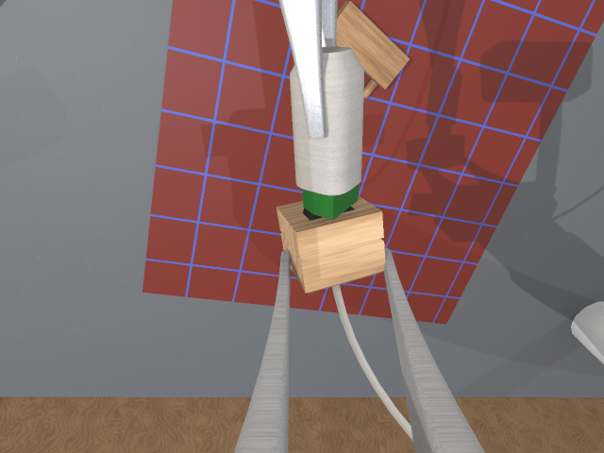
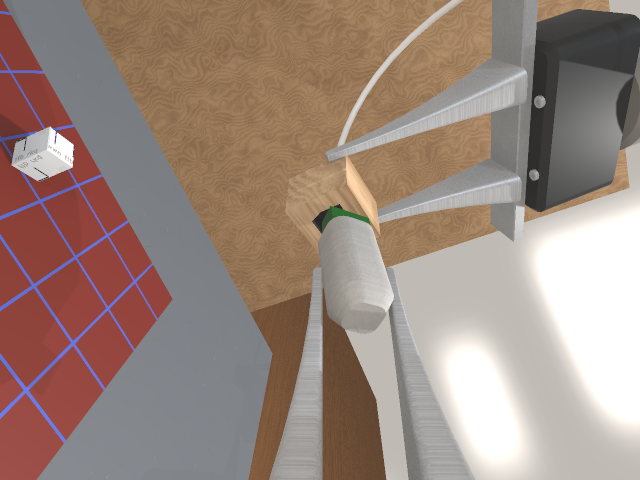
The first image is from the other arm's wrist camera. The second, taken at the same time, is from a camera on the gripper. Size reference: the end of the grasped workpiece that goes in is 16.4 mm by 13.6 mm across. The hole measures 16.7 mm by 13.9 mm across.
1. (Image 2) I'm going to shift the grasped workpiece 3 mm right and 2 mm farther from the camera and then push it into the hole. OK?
Not yet. That move goes the wrong way. Swing the grasped workpiece's back end 6.3° left and 6.1° farther from the camera, pivoting on its tip. Turn it 36.4° clockwise, as seen from its back end. Move the grasped workpiece 3 mm left and 2 mm farther from the camera. Then guide it straight in.
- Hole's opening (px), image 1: (325, 208)
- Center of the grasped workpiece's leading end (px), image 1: (329, 205)
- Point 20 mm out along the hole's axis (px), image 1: (319, 153)
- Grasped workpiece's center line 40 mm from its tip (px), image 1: (327, 85)
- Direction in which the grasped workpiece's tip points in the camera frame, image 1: [0.05, 0.87, 0.50]
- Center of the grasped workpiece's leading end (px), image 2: (342, 225)
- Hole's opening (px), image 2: (334, 224)
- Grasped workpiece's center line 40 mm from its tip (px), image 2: (358, 296)
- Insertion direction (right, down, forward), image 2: [0.02, -0.68, 0.73]
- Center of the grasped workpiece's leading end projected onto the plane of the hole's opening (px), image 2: (342, 221)
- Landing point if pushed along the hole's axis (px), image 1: (329, 212)
